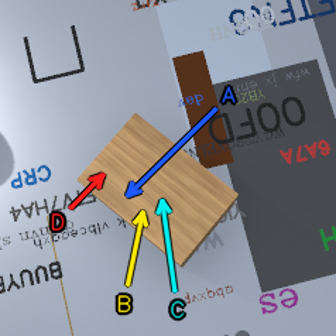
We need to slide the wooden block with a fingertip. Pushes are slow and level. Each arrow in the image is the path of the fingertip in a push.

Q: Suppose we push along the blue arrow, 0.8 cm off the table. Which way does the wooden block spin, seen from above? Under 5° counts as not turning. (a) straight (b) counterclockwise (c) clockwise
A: b
